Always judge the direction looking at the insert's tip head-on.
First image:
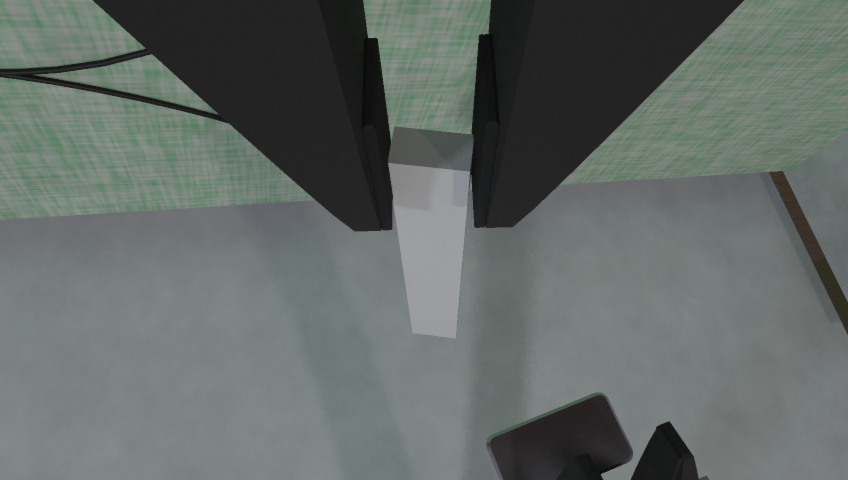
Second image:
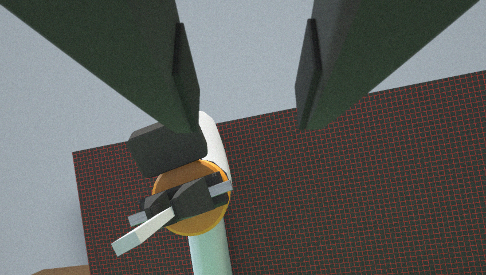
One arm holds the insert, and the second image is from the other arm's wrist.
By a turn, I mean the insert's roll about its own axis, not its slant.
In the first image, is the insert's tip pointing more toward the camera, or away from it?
Away
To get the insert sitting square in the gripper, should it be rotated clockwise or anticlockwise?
Clockwise
